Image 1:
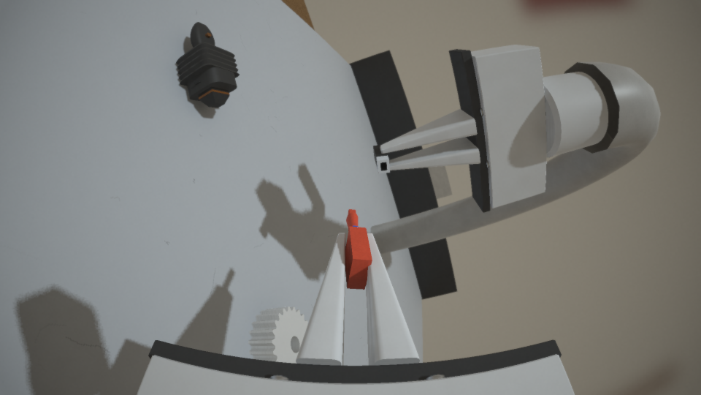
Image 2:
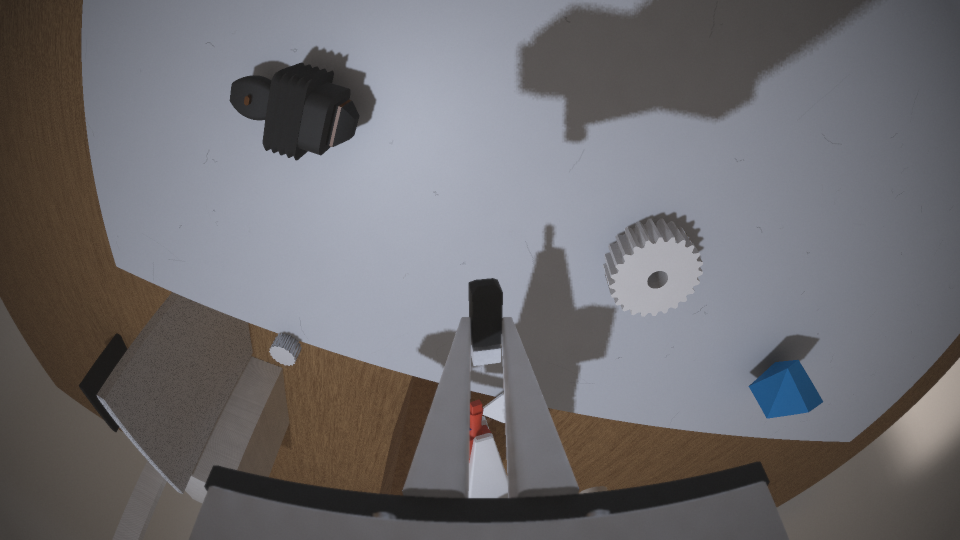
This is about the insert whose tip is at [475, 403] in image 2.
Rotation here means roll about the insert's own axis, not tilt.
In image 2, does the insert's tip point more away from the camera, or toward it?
Toward
